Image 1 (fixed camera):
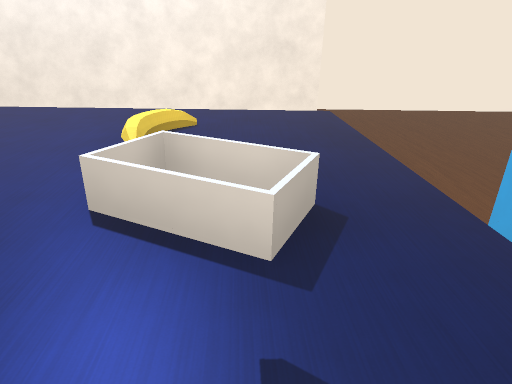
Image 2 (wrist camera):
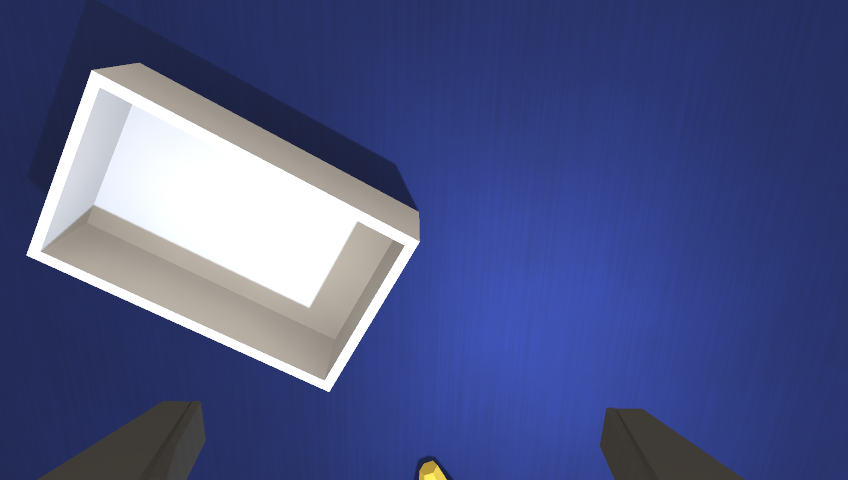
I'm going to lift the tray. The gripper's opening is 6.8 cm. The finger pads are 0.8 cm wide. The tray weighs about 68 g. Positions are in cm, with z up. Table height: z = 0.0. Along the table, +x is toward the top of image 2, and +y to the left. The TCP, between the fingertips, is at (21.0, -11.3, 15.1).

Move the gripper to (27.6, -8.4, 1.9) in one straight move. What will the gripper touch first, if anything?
Nothing

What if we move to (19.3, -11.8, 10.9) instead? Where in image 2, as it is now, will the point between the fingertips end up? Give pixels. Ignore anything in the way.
(428, 370)

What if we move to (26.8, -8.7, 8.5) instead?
(297, 52)
